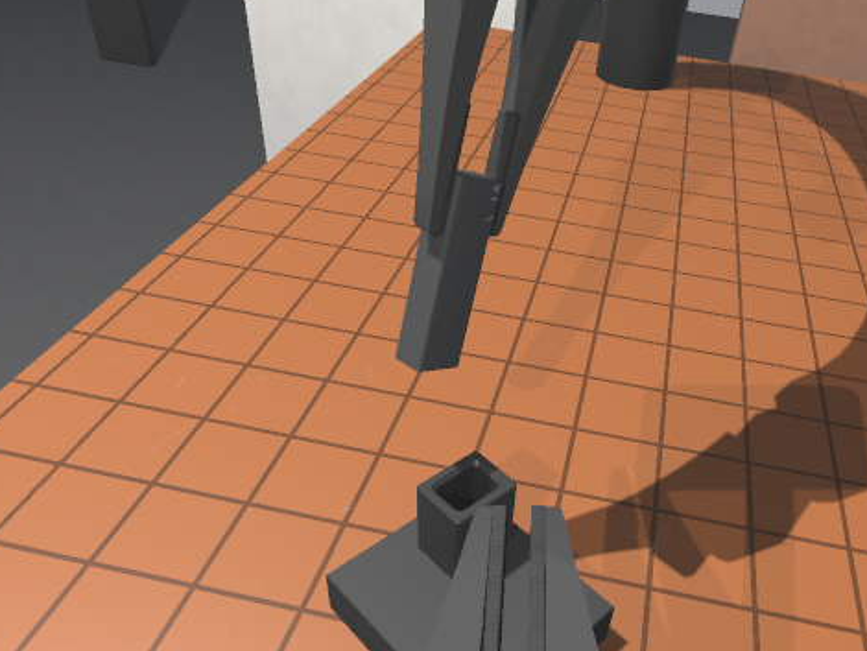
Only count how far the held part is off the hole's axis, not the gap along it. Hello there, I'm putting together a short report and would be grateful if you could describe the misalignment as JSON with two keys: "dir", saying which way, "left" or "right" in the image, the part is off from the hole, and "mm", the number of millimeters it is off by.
{"dir": "left", "mm": 12.6}
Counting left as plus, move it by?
-12.6 mm
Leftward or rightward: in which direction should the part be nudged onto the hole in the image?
Rightward
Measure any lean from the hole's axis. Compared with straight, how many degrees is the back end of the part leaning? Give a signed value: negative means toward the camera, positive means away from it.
+18°
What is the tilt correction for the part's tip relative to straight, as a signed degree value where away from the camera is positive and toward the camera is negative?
+18°
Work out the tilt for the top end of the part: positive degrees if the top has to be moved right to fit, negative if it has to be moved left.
-11°
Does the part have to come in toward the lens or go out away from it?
in
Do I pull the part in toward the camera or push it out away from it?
Pull it in toward the camera, 14.1 mm.
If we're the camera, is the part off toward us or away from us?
away from us
